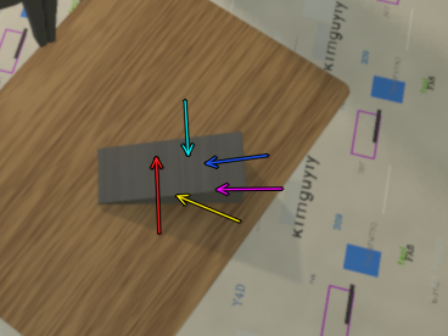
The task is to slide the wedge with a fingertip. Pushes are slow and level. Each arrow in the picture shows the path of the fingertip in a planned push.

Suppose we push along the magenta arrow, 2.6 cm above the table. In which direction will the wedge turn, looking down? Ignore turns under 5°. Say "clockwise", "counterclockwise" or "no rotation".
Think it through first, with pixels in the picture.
The push goes from (281, 188) to (217, 189).
In the picture, it goes mostly left.
The center of mass is at (188, 170). Projected to the push's height, it's at (190, 163).
The push's line passes below the center of mass.
Pushing left, below the center of mass, turns it clockwise.
Answer: clockwise
